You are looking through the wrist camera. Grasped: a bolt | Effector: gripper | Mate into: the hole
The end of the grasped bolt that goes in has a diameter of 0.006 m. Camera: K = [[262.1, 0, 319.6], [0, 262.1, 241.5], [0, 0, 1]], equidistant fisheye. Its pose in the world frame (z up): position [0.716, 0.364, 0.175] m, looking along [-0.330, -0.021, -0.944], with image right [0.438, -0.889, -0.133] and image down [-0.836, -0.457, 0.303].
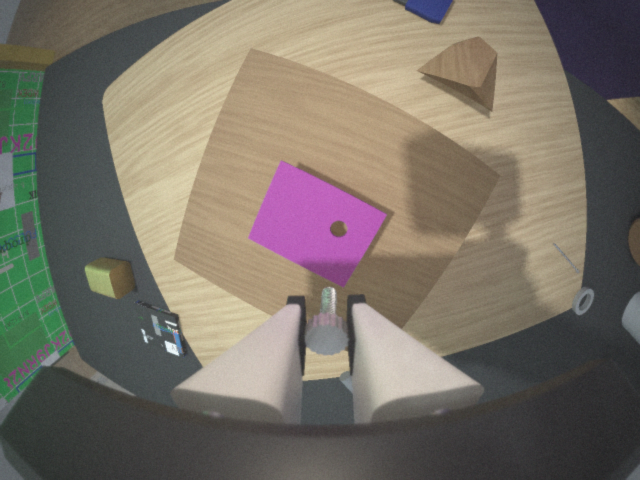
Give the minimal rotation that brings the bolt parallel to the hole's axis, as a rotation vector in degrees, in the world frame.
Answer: [-6, 4, 0]
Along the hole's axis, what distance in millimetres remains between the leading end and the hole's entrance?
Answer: 13.3 mm
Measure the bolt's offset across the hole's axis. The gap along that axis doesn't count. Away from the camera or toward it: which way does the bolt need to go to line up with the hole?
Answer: toward
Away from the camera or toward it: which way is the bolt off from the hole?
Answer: away
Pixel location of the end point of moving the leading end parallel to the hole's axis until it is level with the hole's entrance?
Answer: (332, 278)
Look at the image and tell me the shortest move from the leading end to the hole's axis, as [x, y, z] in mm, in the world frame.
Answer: [21.8, 8.0, 0.0]
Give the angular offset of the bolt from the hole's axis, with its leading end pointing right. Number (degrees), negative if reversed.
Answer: -5
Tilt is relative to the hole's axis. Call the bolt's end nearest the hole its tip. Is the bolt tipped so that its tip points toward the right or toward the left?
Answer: Its tip points toward the left.
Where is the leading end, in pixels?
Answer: (329, 292)
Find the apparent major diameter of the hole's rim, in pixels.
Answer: 17 px
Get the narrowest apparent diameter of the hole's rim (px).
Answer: 17 px
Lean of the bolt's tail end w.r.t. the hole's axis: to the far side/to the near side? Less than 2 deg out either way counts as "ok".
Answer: Far side
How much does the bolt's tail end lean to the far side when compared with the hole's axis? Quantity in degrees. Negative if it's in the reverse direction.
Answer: +5
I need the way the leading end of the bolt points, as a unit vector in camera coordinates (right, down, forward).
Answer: [0.06, -0.40, 0.91]
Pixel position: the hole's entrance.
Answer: (338, 229)
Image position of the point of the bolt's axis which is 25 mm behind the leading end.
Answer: (326, 335)
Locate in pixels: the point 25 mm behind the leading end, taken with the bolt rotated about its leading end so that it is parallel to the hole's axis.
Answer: (321, 329)
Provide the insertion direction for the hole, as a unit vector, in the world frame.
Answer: [0.00, 0.00, -1.00]
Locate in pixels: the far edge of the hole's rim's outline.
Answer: (336, 237)
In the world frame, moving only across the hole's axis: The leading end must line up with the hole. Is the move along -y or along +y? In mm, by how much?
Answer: +y, 8.0 mm
